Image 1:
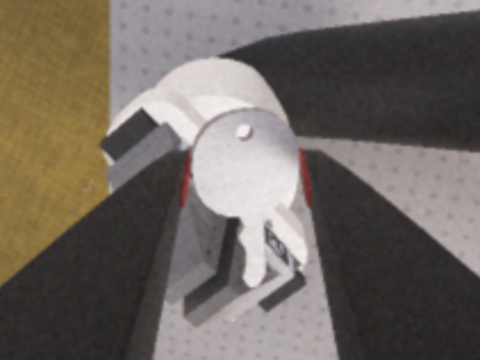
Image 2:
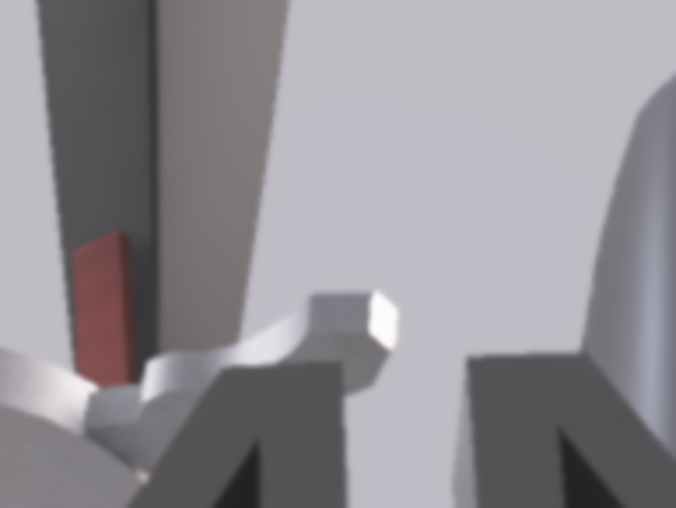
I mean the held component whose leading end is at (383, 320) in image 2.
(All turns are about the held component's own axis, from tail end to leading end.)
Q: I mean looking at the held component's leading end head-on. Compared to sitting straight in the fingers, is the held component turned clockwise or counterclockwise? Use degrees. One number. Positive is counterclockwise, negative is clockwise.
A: -16
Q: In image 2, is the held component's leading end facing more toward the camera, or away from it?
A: toward
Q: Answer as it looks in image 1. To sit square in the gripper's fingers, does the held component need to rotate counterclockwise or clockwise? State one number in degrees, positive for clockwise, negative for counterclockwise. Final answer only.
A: 16
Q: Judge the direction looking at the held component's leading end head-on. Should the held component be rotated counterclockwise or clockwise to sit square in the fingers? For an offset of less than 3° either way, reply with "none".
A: counterclockwise
